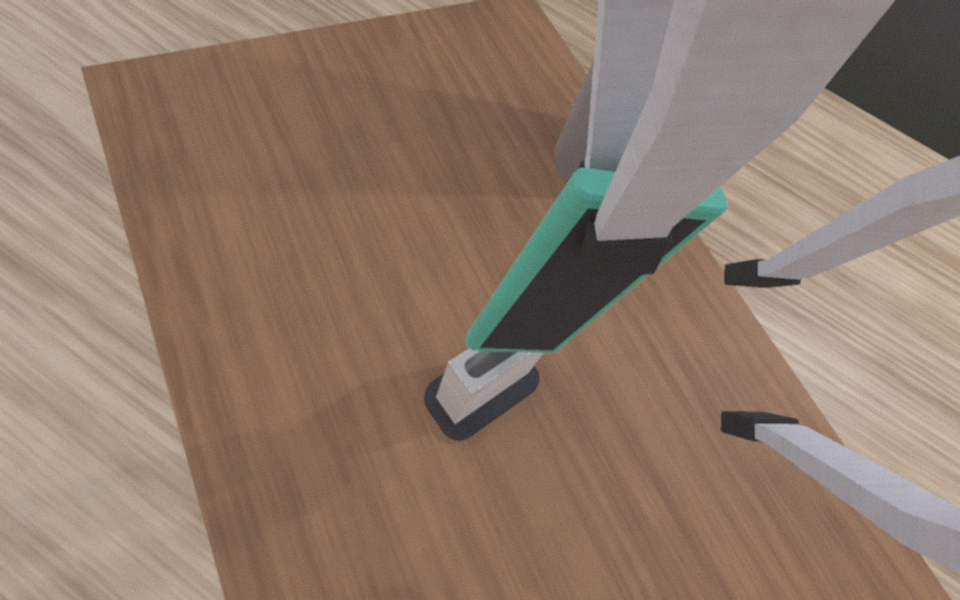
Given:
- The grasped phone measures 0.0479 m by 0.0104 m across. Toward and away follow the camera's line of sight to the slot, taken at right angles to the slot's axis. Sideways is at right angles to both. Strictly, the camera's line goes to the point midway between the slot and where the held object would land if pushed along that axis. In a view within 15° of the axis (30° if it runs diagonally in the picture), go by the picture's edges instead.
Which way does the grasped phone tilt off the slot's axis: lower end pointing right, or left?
Left
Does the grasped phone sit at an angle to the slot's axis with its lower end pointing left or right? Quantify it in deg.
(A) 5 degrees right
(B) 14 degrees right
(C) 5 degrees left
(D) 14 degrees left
C
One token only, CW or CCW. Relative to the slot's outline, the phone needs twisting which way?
CCW
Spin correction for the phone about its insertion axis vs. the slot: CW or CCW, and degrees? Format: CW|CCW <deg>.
CCW 33
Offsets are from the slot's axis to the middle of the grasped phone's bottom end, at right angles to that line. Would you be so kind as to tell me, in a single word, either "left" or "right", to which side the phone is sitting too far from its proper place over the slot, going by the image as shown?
right
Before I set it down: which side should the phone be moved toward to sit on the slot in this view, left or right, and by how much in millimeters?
Left, 2.0 millimeters
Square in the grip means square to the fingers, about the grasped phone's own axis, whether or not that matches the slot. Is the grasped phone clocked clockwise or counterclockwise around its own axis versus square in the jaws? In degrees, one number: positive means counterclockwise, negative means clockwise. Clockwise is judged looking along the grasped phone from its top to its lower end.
1
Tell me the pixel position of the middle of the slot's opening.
(505, 347)
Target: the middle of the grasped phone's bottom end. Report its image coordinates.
(512, 342)
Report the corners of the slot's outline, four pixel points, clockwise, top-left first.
(460, 363), (534, 316), (547, 332), (473, 381)
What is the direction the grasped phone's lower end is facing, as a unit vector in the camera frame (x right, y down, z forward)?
[-0.24, 0.39, 0.89]
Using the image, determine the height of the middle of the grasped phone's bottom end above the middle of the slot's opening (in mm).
11.1 mm
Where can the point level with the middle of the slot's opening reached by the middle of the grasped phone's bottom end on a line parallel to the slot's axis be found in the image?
(507, 350)
